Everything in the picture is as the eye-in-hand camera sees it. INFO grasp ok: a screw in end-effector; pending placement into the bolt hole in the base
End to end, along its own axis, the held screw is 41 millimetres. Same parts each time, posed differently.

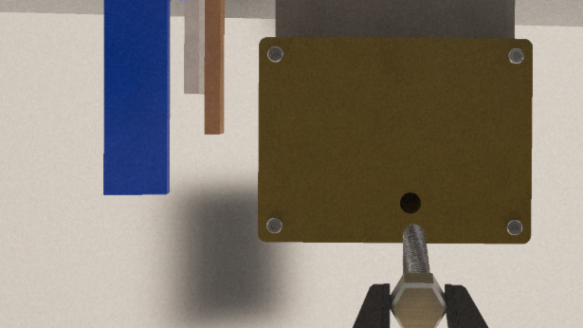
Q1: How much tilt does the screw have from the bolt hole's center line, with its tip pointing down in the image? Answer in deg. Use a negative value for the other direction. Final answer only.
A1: -3.3
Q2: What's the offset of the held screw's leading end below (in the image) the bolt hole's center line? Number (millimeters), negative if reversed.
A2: 3.7
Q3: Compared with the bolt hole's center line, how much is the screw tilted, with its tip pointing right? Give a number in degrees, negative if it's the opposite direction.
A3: 1.7
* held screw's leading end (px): [414, 234]
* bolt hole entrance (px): [410, 203]

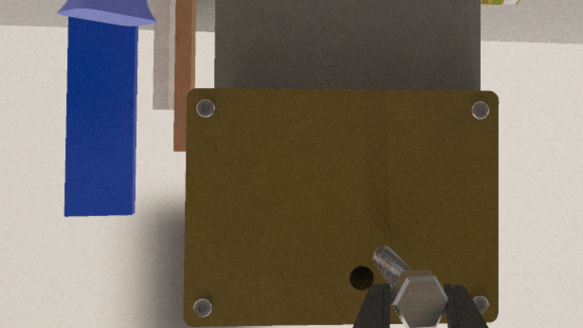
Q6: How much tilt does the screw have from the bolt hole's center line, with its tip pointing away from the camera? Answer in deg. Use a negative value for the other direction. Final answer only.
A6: 4.1
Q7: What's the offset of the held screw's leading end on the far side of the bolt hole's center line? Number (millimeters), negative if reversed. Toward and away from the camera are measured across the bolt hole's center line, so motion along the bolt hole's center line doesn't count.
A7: -6.7
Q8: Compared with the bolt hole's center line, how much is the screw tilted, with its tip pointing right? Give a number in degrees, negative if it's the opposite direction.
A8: -7.8
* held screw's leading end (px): [383, 256]
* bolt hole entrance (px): [361, 278]

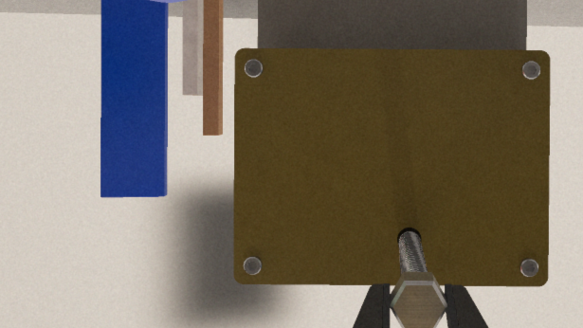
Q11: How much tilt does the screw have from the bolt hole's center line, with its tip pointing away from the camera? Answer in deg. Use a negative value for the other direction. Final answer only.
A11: 0.0
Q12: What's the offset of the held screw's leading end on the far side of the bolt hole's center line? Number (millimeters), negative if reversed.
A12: 0.0
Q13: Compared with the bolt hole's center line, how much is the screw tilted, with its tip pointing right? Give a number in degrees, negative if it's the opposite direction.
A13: 0.0
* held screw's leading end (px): [409, 242]
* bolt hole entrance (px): [409, 239]

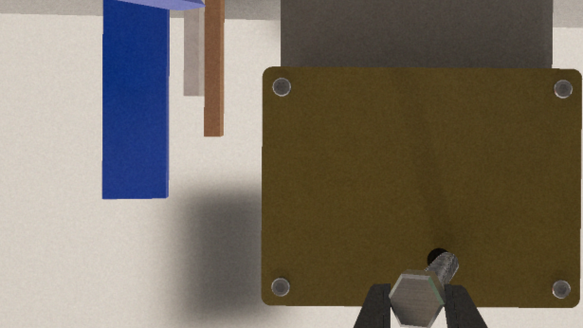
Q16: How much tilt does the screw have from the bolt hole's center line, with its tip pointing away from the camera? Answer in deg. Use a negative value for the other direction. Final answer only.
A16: 13.1
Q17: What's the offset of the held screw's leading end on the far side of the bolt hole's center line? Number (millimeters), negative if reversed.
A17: 0.7
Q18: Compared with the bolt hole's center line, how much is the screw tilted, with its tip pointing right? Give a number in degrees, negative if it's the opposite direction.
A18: 11.6
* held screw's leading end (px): [448, 263]
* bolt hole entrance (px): [439, 260]

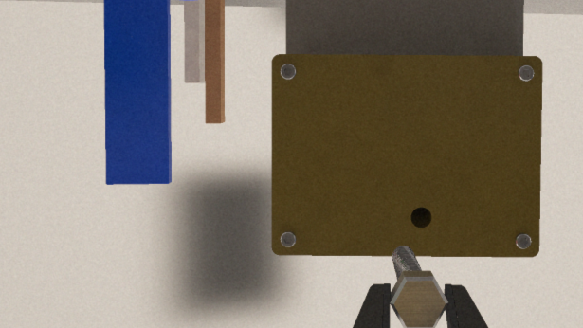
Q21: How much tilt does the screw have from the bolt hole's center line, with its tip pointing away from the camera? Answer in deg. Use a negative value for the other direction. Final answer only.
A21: 7.1
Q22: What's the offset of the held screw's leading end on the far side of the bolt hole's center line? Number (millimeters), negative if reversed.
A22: 2.6
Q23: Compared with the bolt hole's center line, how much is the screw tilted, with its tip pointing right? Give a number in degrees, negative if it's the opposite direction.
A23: -3.8
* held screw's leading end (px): [403, 256]
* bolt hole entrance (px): [421, 217]

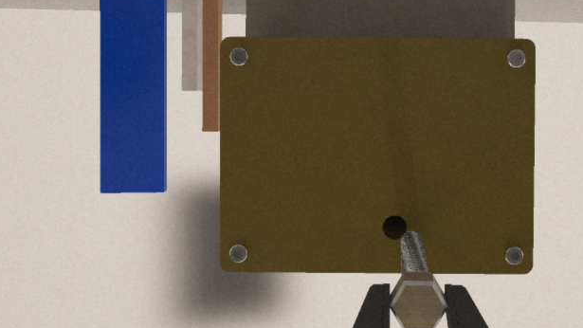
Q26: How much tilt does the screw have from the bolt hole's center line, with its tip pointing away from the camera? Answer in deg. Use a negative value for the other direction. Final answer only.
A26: 0.3
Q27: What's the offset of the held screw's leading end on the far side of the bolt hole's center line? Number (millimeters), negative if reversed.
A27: 3.4
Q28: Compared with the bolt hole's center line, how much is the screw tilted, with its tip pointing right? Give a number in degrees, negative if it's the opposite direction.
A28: 0.7
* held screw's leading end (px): [411, 241]
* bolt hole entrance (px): [394, 227]

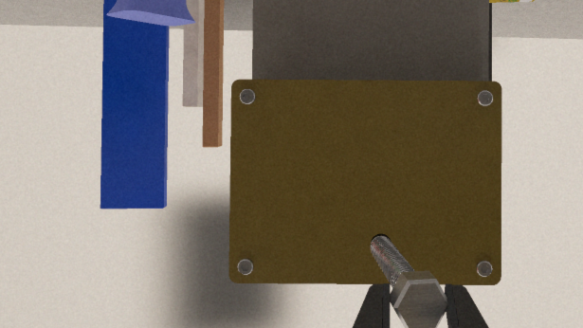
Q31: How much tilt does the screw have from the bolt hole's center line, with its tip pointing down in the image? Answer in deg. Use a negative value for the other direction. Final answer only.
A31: 0.3
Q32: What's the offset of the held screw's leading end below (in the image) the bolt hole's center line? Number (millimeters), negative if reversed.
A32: -5.8
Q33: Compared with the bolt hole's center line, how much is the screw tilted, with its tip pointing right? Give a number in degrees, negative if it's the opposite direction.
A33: -11.7
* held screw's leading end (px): [380, 246]
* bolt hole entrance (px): [381, 244]

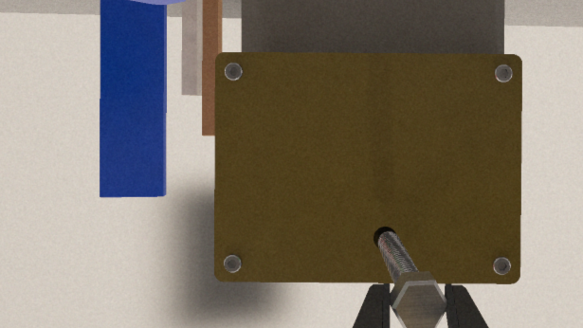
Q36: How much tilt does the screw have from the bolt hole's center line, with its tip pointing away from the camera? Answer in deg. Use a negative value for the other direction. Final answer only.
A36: 0.0
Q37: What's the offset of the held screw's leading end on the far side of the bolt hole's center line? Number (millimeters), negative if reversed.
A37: -0.8
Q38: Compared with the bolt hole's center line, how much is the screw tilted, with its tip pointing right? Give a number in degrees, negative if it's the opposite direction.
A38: -8.3
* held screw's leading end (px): [388, 242]
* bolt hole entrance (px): [385, 238]
